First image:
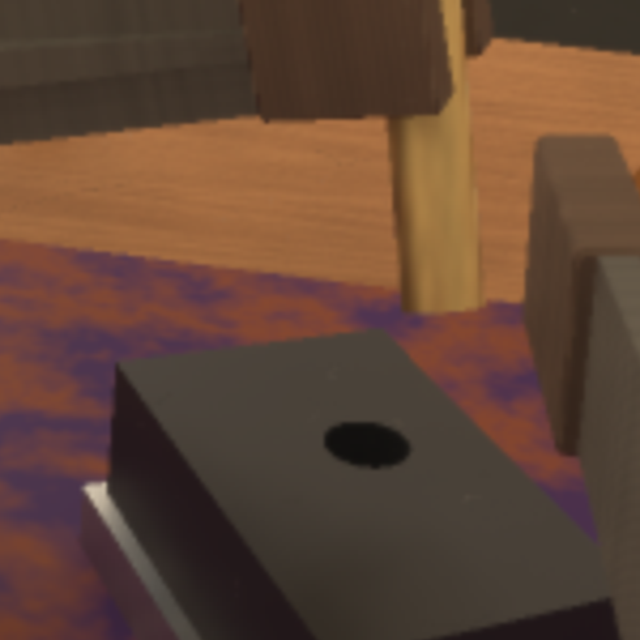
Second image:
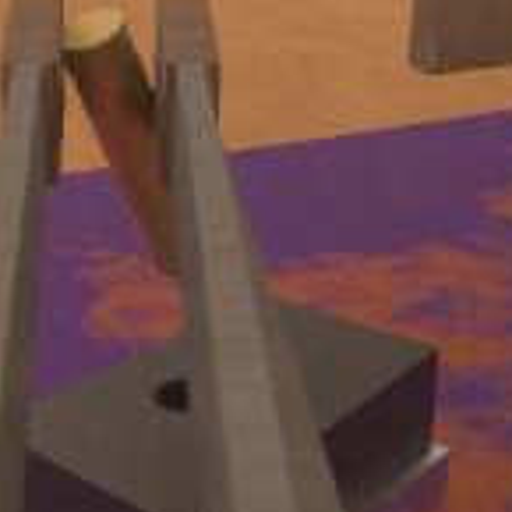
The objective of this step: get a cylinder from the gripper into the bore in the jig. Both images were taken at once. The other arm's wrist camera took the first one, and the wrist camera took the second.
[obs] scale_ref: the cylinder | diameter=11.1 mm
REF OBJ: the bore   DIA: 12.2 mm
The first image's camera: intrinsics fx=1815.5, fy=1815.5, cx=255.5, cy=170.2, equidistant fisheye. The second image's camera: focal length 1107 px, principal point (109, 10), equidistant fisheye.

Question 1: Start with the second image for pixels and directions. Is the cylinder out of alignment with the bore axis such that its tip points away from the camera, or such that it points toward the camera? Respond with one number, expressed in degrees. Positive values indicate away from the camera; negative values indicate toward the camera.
19
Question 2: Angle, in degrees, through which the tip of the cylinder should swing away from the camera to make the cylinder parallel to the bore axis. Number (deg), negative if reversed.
-19
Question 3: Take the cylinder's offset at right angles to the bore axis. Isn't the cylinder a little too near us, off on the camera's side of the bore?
No
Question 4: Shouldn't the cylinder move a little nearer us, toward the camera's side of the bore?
Yes
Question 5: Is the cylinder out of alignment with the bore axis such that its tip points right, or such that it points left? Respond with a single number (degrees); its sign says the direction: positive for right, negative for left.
16
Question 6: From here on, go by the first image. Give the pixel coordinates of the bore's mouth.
(367, 444)
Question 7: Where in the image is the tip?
(443, 308)
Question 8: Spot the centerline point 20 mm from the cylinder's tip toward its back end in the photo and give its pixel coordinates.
(431, 155)
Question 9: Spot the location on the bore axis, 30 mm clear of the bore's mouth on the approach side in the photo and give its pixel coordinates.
(396, 248)
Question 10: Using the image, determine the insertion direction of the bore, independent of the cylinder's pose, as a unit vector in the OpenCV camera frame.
[-0.10, 0.91, 0.39]
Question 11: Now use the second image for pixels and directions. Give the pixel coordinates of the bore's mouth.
(188, 394)
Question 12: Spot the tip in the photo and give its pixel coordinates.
(184, 254)
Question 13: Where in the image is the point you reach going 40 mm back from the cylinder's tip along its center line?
(104, 65)
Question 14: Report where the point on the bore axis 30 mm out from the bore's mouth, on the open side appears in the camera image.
(183, 234)
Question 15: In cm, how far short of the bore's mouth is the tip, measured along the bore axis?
2.34 cm
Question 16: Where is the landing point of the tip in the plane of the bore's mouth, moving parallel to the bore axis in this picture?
(187, 374)
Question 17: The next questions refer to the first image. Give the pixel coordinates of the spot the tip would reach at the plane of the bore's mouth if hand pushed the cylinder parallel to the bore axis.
(418, 459)
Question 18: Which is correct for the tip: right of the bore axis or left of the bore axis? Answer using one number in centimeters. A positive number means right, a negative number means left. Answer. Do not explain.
0.73
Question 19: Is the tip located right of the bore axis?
Yes
